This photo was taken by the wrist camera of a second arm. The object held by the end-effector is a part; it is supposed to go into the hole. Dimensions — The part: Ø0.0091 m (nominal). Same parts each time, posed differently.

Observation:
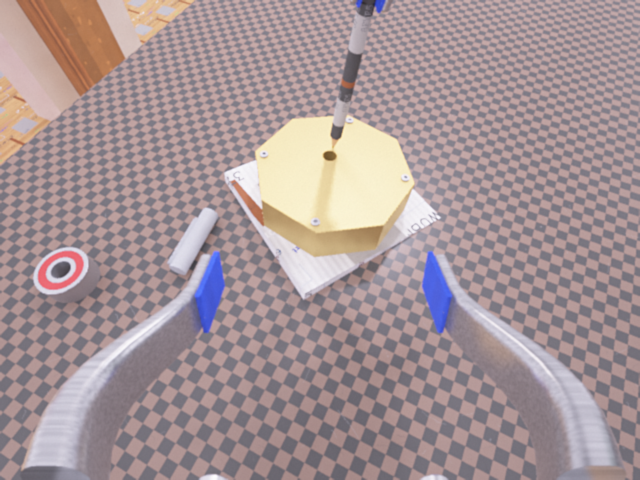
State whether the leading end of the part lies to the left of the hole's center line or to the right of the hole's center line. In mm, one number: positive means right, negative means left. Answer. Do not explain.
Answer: +2

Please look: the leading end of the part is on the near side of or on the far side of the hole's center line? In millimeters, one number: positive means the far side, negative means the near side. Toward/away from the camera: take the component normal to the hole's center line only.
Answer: +8
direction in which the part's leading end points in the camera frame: [-0.14, 0.49, 0.86]
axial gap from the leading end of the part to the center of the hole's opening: 0 mm

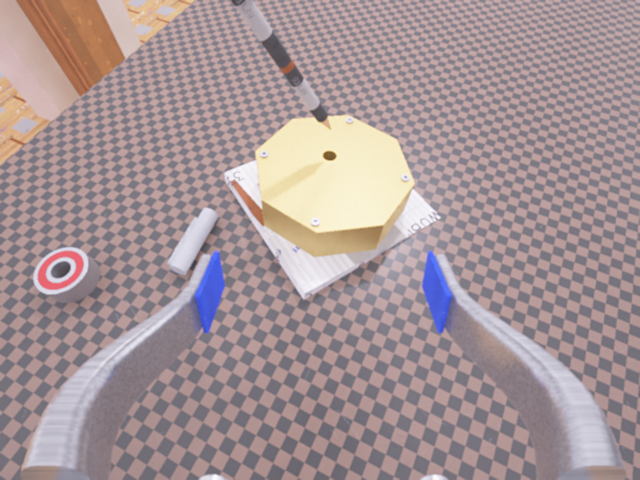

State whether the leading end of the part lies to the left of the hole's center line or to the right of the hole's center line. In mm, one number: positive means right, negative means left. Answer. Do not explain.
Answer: -1

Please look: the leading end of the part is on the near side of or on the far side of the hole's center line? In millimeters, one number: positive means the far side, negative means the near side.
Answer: +5
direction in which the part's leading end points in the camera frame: [0.45, 0.39, 0.80]
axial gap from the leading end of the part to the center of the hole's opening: 21 mm

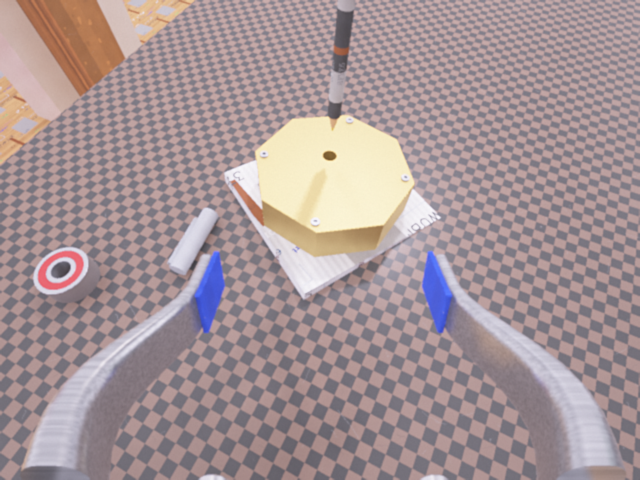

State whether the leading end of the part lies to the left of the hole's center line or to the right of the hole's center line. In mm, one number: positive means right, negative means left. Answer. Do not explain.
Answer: 0

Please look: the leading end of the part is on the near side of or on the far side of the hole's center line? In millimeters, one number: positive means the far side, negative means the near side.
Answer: 0
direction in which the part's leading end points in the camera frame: [-0.07, 0.53, 0.84]
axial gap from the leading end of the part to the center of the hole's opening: 24 mm

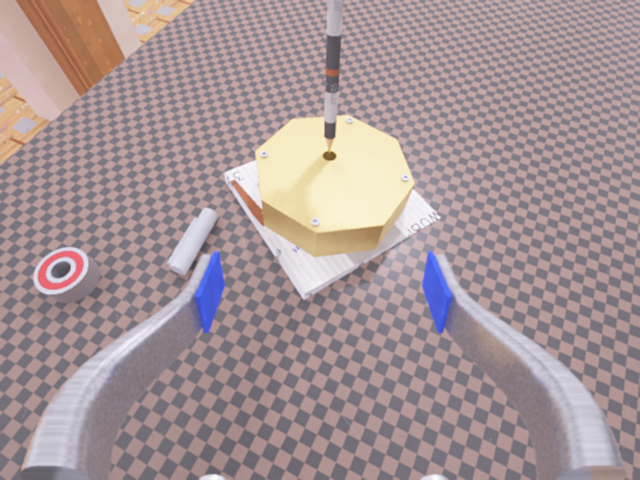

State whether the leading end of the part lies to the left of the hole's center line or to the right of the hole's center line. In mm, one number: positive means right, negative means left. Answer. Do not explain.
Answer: -1

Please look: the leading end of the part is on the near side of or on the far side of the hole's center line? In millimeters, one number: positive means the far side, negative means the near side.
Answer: +2
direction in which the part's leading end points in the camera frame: [-0.03, 0.70, 0.72]
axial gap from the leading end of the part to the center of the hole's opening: 1 mm
